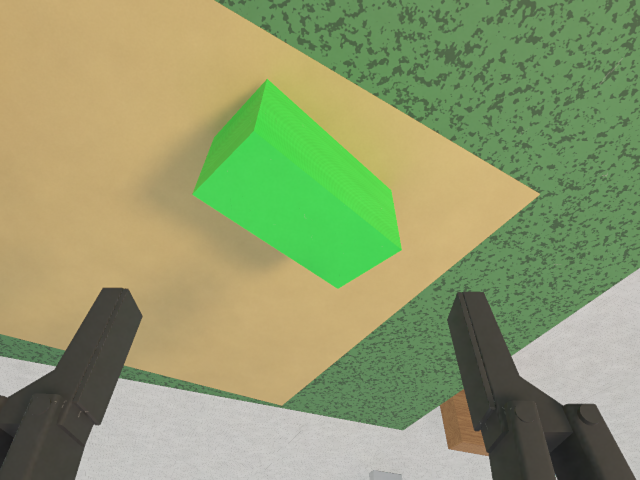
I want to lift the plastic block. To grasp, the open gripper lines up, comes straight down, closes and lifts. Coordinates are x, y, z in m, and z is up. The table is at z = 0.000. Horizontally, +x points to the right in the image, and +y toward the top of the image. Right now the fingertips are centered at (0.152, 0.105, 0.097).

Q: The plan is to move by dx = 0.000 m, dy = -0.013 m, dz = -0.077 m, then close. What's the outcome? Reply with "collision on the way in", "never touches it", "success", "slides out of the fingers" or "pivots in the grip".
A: success

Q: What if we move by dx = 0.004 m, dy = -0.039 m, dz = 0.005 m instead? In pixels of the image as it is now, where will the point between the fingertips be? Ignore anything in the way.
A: (306, 376)

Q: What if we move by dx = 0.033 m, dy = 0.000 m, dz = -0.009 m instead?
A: (393, 283)

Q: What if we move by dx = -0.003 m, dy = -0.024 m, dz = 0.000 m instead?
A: (287, 344)

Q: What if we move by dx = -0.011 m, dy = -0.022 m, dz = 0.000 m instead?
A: (266, 340)

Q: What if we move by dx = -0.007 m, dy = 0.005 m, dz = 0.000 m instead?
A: (271, 294)

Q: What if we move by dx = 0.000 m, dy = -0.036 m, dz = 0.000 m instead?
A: (297, 360)

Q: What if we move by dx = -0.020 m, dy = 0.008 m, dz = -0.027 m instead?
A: (241, 227)

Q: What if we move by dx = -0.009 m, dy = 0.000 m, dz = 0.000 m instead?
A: (266, 303)
